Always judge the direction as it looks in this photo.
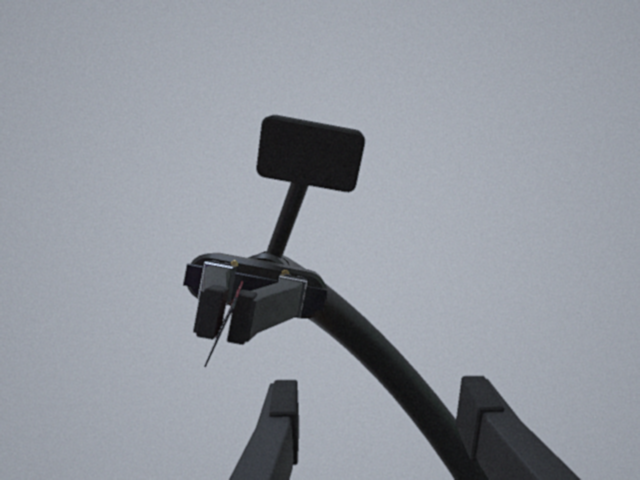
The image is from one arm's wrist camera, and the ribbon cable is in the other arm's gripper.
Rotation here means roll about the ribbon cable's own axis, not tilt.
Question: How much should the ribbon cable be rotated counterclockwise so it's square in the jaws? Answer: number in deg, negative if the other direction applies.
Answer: 15
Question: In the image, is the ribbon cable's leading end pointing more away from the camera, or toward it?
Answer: toward
